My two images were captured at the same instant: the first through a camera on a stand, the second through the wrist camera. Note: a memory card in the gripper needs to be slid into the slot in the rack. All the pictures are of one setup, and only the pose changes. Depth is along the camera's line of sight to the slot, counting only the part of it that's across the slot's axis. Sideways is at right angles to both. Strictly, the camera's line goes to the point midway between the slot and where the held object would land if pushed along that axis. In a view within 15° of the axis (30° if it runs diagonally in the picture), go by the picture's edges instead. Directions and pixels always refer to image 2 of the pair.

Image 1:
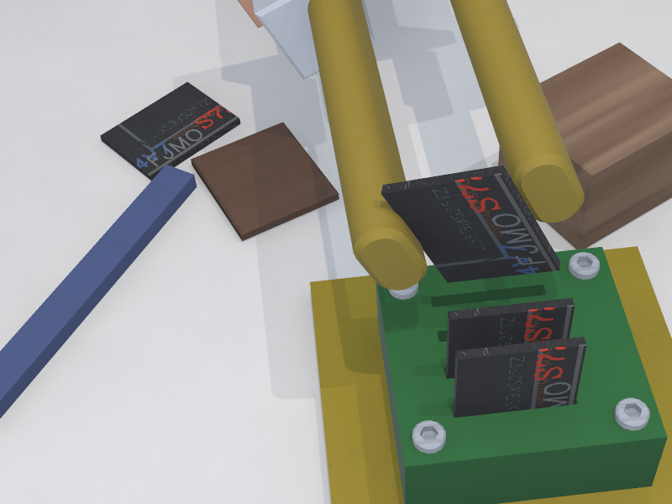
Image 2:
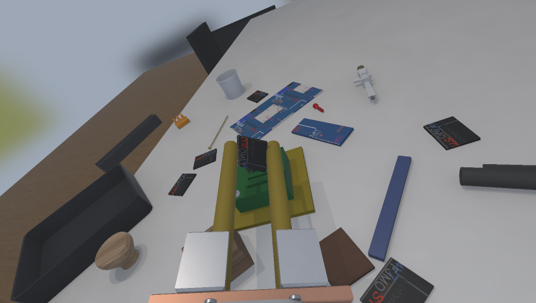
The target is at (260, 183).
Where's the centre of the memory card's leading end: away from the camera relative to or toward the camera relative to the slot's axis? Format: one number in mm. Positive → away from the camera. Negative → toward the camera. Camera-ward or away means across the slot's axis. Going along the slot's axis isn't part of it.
6

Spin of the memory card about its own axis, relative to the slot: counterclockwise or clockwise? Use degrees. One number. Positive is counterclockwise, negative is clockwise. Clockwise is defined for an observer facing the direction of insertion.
-18

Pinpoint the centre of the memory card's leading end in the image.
(252, 168)

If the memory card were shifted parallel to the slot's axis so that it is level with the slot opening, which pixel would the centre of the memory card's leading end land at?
(258, 179)

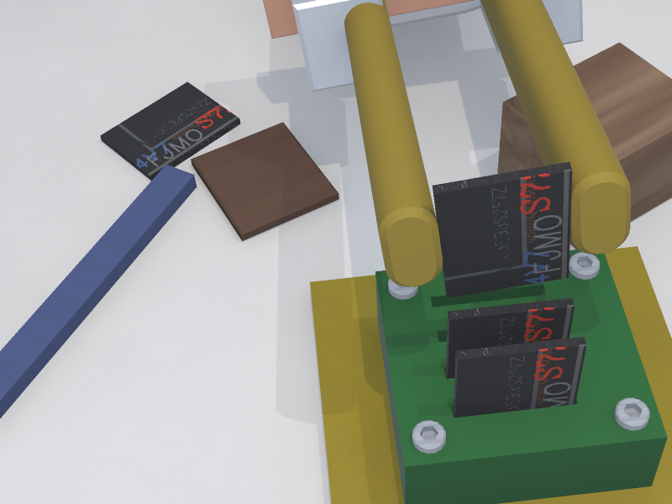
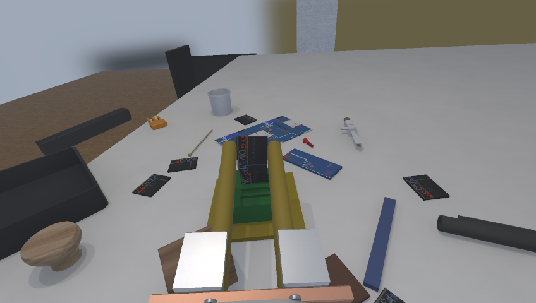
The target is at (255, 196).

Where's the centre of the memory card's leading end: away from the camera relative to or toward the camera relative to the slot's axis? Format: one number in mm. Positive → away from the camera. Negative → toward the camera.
11

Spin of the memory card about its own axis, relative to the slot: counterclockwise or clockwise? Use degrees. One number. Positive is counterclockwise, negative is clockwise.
0

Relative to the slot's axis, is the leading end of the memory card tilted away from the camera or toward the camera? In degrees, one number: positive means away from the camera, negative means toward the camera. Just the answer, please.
-3

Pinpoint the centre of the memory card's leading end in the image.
(252, 171)

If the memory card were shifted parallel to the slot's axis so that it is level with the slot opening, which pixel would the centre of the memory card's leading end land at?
(254, 187)
